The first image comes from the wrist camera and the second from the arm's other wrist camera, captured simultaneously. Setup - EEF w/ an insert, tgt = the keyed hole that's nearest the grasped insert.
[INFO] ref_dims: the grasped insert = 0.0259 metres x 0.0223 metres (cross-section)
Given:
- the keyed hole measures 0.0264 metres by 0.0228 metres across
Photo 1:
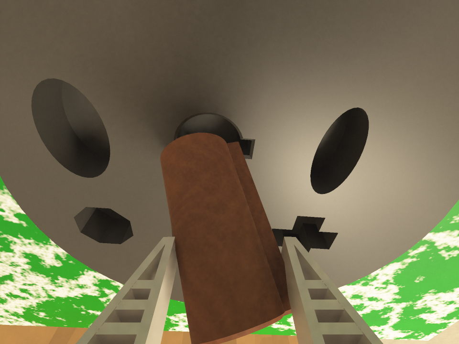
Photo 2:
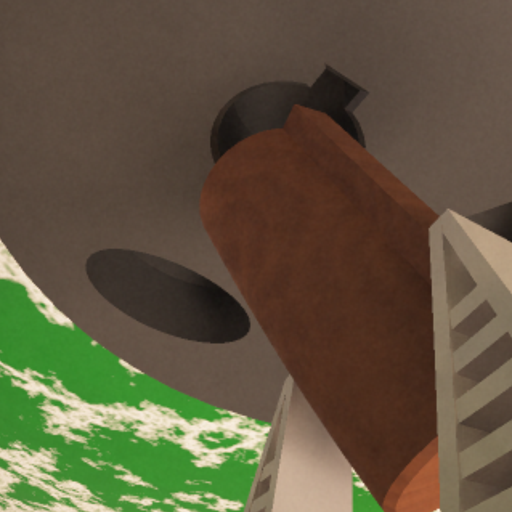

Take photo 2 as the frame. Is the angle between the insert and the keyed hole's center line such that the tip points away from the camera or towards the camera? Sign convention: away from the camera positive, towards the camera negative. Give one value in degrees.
8
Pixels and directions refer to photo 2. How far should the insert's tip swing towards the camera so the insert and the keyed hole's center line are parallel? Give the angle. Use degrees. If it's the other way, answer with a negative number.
8
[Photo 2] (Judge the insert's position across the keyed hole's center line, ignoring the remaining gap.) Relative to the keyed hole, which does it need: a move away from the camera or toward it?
toward
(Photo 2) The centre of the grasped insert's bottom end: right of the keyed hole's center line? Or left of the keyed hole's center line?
left
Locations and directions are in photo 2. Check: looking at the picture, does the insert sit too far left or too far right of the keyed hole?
Too far left
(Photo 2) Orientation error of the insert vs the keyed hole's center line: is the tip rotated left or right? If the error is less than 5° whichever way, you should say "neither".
left
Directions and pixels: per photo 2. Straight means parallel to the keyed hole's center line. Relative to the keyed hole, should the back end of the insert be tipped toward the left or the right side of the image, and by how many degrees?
Toward the left side, 29 degrees
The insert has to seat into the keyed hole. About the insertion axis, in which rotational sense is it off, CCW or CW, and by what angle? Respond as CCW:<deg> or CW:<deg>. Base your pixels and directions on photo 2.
CCW:5
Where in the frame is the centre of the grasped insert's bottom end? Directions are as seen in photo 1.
(194, 153)
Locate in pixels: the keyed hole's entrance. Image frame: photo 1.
(208, 145)
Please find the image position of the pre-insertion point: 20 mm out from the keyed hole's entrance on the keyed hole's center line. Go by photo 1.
(203, 180)
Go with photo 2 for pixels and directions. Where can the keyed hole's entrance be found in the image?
(287, 150)
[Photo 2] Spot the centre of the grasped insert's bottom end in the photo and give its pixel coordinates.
(267, 191)
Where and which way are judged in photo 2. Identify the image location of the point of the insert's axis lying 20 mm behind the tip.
(329, 273)
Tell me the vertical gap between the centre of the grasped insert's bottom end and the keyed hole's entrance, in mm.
6.3
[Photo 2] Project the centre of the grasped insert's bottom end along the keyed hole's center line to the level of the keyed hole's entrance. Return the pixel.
(271, 166)
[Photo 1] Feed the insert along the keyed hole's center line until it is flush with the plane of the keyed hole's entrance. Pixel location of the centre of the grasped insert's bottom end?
(196, 144)
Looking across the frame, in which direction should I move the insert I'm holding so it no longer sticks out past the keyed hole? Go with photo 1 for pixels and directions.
To the right.
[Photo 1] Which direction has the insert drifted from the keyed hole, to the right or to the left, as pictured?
It has drifted to the left.
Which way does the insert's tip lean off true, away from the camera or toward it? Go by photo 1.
Toward
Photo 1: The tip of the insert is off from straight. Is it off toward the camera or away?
toward
